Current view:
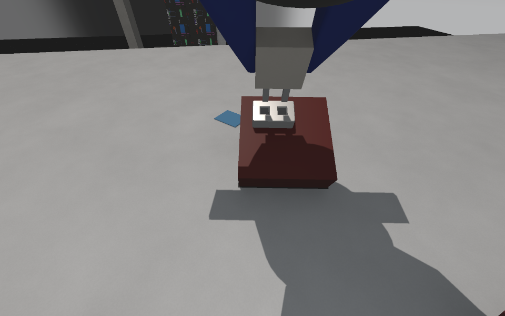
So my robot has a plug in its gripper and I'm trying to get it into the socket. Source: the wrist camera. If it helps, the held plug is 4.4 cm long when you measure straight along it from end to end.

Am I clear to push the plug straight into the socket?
Yes. It's lined up and straight, so push it straight in.
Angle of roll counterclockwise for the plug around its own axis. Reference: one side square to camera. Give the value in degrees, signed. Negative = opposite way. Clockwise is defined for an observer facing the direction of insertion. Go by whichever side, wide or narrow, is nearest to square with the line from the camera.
8
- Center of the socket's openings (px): [273, 110]
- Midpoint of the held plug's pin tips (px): [274, 99]
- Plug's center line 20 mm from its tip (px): [278, 76]
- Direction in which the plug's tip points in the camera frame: [0.00, 0.37, 0.93]
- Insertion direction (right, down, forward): [0.00, 0.38, 0.93]
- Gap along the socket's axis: 10.9 mm
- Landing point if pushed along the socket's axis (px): [273, 109]
